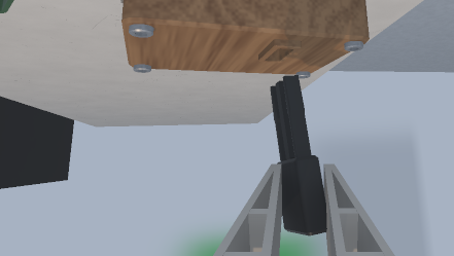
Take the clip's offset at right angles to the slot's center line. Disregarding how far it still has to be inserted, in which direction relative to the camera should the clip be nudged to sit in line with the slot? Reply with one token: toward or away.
away
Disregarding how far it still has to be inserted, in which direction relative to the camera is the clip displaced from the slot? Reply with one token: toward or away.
toward
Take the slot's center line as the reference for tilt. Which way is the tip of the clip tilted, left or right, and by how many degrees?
Left, 7 degrees
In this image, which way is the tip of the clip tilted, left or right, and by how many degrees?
Left, 7 degrees
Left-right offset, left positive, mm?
-1.4 mm
